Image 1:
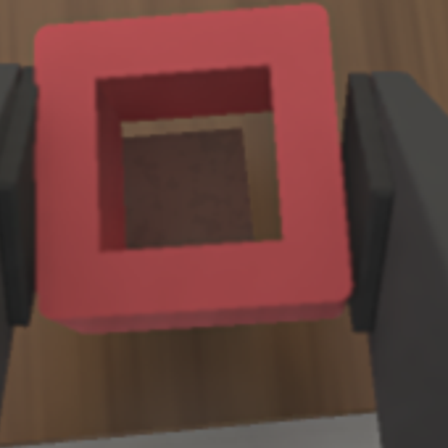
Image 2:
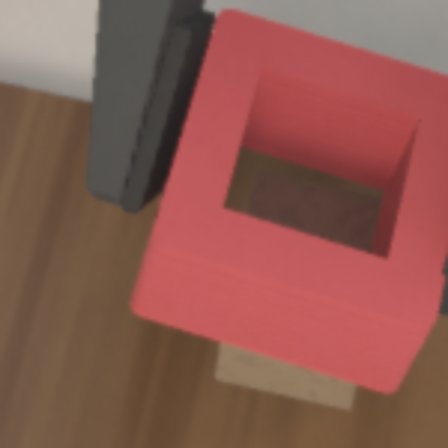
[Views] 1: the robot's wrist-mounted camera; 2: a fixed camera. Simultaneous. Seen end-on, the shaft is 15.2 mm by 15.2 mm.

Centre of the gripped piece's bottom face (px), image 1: x=202, y=192
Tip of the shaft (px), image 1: x=179, y=200
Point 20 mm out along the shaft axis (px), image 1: x=178, y=152
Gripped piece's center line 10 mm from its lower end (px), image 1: x=192, y=171
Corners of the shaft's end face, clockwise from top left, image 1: x=105, y=138, x=242, y=127, x=256, y=263, x=114, y=275
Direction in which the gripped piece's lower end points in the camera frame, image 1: [0.08, 0.26, 0.96]
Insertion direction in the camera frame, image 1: [-0.02, 0.28, 0.96]
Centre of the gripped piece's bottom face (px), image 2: x=292, y=234
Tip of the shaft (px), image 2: x=312, y=247
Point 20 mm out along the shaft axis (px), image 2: x=332, y=152
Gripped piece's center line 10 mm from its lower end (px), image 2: x=311, y=190
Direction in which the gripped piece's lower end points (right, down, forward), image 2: [-0.16, 0.60, 0.78]
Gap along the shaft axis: 2.0 mm
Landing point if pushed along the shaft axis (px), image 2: x=290, y=243
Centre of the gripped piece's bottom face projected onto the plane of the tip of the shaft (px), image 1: x=201, y=196

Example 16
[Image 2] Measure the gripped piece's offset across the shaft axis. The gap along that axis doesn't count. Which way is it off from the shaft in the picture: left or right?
Left

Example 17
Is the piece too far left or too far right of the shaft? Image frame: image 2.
left

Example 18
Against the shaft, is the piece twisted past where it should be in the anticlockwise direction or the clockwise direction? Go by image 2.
clockwise

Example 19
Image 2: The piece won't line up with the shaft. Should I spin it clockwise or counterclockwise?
Spin it 2° counterclockwise.

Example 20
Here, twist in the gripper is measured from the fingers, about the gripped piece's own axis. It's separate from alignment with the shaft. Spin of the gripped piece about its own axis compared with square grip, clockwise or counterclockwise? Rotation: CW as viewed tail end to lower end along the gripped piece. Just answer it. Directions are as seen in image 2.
Counterclockwise

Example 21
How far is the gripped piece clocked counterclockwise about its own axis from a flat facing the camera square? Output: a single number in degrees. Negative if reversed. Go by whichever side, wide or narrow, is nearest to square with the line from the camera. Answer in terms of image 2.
8

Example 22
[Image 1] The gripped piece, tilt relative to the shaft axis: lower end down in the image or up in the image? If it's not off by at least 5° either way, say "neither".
neither

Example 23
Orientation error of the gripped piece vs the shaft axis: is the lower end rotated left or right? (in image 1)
Right
